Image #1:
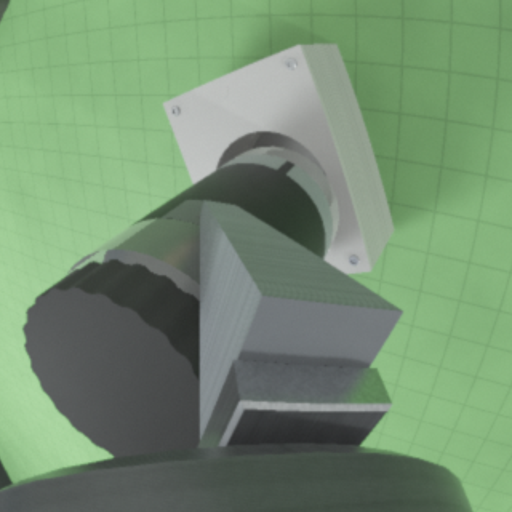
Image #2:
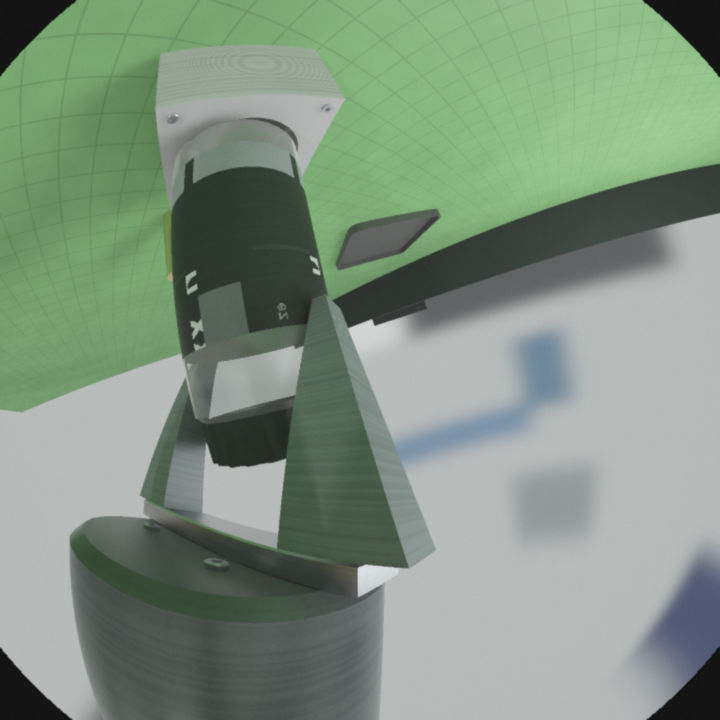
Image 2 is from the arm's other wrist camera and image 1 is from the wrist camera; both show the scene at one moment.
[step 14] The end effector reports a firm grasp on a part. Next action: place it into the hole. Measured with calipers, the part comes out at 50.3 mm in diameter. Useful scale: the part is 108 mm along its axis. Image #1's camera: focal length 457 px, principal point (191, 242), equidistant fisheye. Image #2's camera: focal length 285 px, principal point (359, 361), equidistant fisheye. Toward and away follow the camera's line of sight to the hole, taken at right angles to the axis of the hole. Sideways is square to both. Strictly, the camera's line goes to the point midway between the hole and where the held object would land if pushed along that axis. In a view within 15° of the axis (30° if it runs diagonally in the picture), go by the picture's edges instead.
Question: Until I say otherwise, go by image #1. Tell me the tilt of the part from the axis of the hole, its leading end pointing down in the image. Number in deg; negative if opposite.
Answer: -5
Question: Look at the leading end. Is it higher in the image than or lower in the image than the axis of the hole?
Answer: lower
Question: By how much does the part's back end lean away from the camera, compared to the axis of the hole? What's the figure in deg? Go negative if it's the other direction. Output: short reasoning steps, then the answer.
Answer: Leading end at (275, 209)
50 mm back along its center line: (225, 266)
If it were straight, that would be at (204, 263)
The difference has a component of 13.7 px closer to the camera
At about 2.47 px/mm, that's 13.7 / 2.47 = 5.5 mm
Its back end leans asin(5.5 / 50) = 6° that way, so its leading end points farther from the camera
Answer: -6
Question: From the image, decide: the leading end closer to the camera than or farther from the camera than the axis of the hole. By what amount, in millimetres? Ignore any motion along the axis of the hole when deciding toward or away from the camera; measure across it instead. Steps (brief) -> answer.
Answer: Image #1: leading end at (275, 209), hole at (269, 195)
Image #2: leading end at (235, 162), hole at (239, 161)
Let g be the gap along the axis, d the offset away from image #1's camera, and s the offset downward in image #1
s ≈ 5.7 mm
In image #1 it looks 0.9 mm out along the axis: 0.53 g + 0.85 d - 0.03 s = 0.9
In image #2 it looks -0.3 mm out along the axis: 0.76 g - 0.06 d - 0.64 s = -0.3
Solving: g = 4.3 mm, d = -1.4 mm
Answer: closer, 1.4 mm
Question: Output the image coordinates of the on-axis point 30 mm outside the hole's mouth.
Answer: (231, 222)
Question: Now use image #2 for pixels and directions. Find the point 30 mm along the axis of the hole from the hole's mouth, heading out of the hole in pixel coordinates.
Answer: (254, 216)
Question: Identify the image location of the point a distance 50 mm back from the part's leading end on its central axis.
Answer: (245, 268)
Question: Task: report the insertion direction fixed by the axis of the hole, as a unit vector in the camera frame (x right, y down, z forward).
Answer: [-0.33, -0.94, -0.09]
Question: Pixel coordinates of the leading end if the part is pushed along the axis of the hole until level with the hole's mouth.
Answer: (233, 155)
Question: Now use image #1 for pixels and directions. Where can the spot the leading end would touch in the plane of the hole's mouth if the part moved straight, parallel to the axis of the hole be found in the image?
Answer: (280, 205)
